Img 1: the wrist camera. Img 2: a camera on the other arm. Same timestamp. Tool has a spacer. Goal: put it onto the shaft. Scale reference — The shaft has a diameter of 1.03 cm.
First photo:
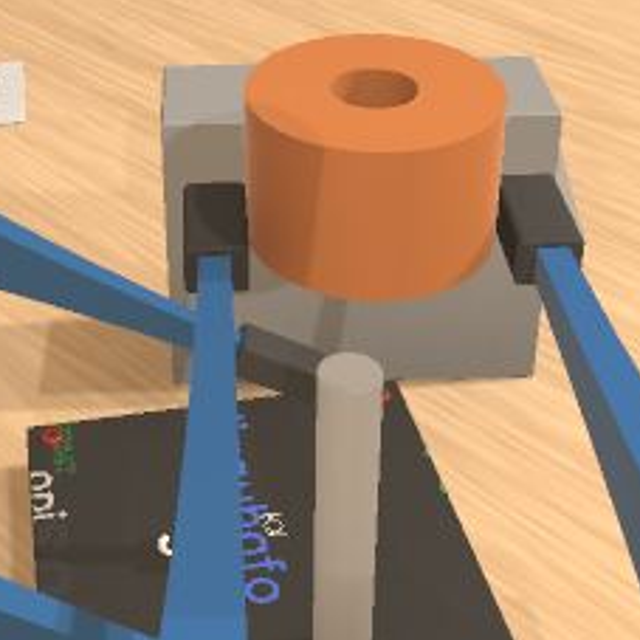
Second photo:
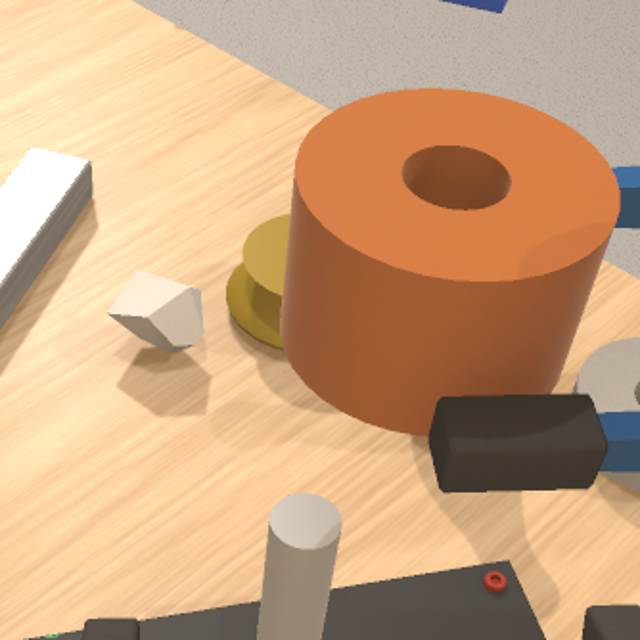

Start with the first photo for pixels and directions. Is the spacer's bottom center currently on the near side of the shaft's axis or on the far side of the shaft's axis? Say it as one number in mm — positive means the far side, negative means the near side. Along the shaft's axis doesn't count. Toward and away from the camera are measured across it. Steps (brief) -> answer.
The first photo: bottom at (369, 229), shaft at (350, 373)
The second photo: bottom at (420, 335), shaft at (305, 520)
Let g be the gap along the axis, d the offset away from the first photo's camera, and s the offset to the right in the first photo
s ≈ 2.0 mm
In the first photo it looks 19.5 mm out along the axis: 0.78 g + 0.63 d = 19.5
In the second photo it looks 10.4 mm across the axis (right is positive): -1.0 d - 0.09 s = 10.4
Solving: g = 33.5 mm, d = -10.6 mm
So: -10.6
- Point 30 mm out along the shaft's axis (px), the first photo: (355, 211)
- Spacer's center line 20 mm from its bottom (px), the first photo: (373, 101)
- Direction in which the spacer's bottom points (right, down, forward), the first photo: [0.03, 0.88, 0.47]
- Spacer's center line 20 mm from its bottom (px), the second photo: (452, 192)
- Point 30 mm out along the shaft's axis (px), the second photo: (328, 364)
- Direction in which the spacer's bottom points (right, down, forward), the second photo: [-0.02, 0.61, 0.79]
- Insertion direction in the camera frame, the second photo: [-0.02, 0.61, 0.79]
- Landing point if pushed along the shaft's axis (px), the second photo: (380, 514)
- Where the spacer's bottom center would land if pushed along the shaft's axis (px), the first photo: (362, 419)
